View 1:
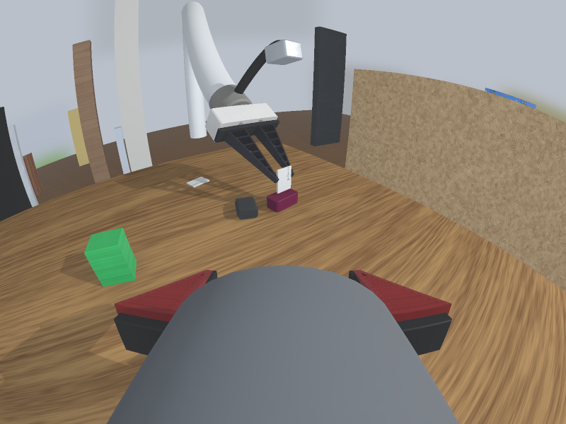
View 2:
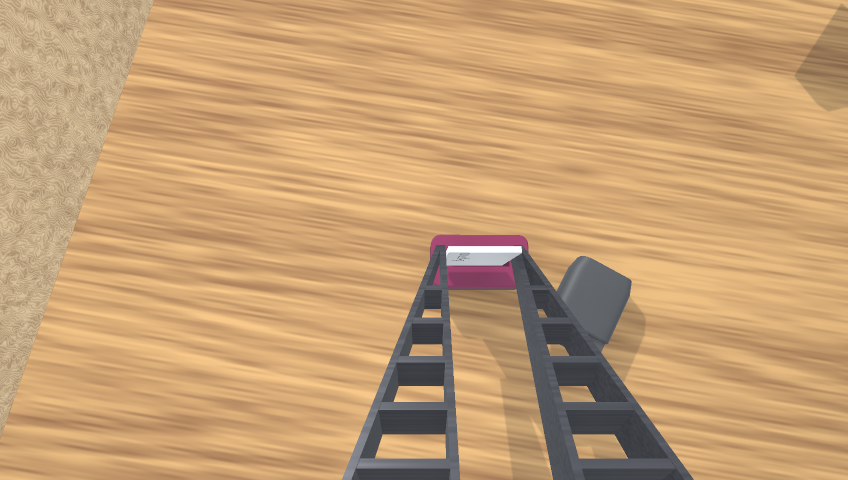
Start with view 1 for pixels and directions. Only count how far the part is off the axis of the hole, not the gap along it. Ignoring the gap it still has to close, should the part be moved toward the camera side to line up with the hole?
Yes

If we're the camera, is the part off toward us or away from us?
away from us

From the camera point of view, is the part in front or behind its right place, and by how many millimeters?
Behind, 2.9 mm

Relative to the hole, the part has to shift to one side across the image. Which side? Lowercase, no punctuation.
left

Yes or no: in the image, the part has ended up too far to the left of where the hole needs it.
No
